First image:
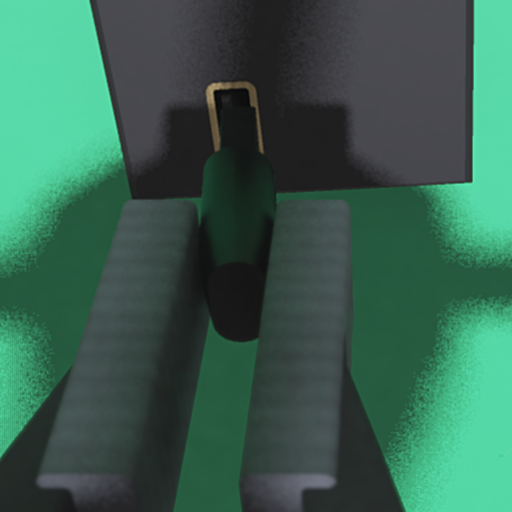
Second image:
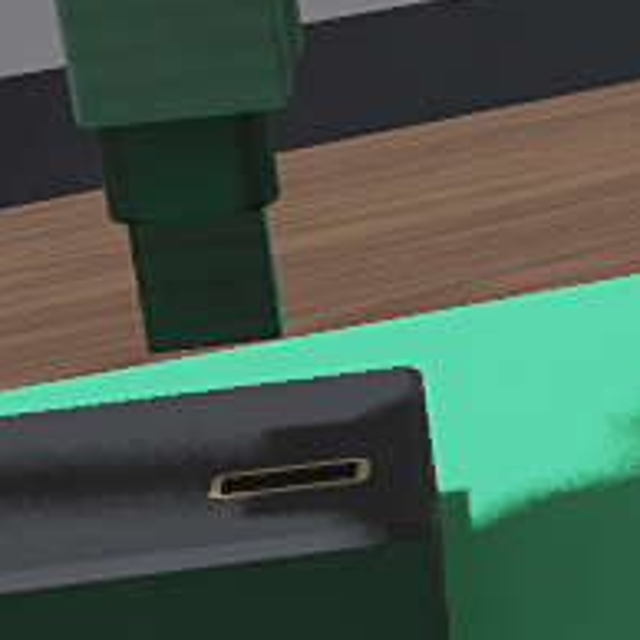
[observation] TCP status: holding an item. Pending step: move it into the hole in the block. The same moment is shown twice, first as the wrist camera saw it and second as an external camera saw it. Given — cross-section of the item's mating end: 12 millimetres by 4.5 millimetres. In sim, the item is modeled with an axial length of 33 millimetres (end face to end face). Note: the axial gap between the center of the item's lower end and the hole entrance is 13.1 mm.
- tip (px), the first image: (242,146)
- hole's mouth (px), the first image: (235,127)
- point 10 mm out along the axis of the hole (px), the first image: (231,164)
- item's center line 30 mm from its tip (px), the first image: (239,284)
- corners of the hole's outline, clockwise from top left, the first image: (212,89), (248,87), (258,163), (223,165)
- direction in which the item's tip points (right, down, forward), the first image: [-0.09, -0.63, 0.77]
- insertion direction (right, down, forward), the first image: [-0.04, -0.63, 0.77]
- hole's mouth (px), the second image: (290,478)
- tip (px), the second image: (217,341)
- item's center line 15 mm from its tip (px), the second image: (190,178)
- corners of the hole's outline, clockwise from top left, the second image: (222,478), (358,461), (358,478), (219,496)
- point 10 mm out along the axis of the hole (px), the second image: (273,374)
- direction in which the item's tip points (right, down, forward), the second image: [0.10, 0.95, 0.30]
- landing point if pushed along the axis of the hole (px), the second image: (239,477)
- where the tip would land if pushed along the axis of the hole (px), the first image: (247,97)
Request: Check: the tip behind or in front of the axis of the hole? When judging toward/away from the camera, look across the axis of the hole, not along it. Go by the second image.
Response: behind
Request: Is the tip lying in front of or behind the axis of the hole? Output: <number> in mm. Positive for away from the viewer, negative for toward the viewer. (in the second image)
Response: 3
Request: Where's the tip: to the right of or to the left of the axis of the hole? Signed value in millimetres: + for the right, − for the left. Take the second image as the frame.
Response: -5
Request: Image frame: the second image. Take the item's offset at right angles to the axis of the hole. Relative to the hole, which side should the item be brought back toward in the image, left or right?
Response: Right
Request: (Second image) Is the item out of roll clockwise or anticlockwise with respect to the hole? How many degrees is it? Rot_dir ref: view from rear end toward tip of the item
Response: clockwise, 2°
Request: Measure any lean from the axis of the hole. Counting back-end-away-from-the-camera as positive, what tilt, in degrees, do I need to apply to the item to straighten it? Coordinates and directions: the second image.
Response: -3 degrees
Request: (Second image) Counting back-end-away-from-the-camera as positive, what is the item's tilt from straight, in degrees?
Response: 3 degrees
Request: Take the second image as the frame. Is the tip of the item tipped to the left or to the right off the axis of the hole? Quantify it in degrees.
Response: 0°
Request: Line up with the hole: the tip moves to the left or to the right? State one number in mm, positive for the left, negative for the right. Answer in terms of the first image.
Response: 1
